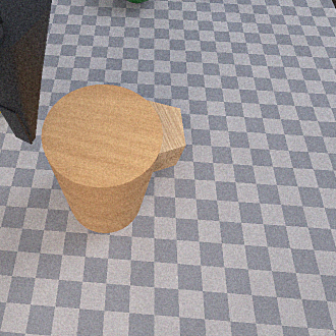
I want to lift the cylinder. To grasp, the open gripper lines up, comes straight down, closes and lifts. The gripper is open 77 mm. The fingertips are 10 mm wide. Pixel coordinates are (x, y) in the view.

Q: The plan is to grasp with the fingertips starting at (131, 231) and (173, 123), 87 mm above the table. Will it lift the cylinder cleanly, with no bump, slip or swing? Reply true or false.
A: false
